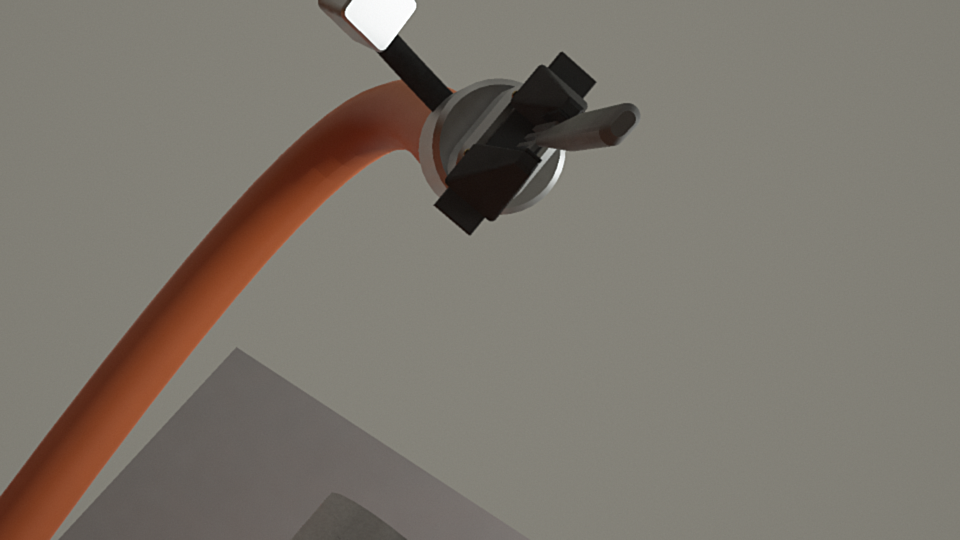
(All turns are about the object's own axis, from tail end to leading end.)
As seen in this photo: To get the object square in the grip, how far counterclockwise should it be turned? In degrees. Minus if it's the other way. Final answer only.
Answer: 4

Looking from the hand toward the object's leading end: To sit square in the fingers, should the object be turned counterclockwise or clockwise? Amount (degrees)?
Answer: 4° clockwise

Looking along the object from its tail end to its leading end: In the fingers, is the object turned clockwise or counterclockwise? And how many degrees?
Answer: 4° counterclockwise

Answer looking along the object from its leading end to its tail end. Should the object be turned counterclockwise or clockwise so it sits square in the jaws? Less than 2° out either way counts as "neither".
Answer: counterclockwise
